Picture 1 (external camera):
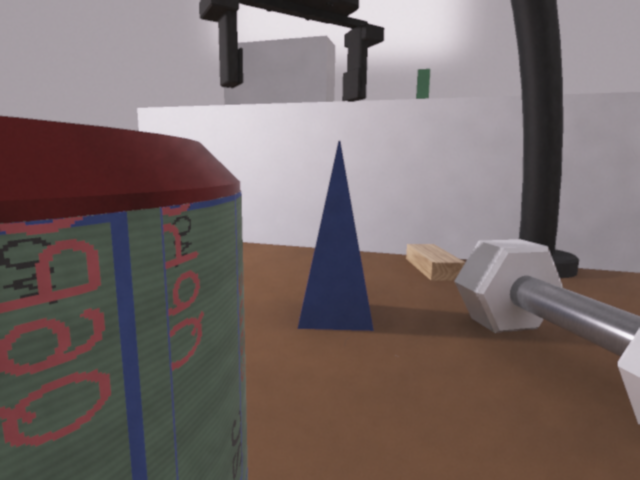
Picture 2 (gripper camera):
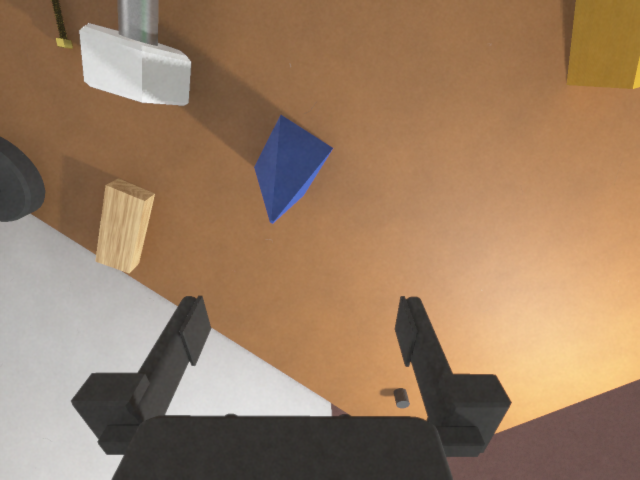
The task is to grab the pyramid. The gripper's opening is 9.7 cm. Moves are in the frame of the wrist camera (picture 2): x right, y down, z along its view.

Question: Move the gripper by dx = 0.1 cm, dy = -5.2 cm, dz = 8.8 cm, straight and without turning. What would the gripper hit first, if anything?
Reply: Nothing
